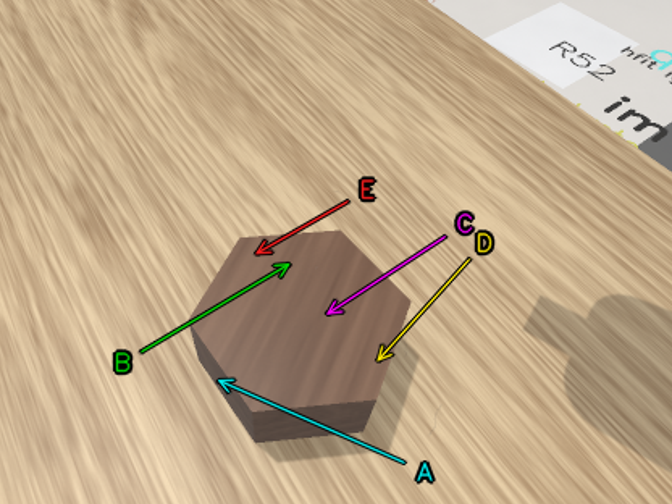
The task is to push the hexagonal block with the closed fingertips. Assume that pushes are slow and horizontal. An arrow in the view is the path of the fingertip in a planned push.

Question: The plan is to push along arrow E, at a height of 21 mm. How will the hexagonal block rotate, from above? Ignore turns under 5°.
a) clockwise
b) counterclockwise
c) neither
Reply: b
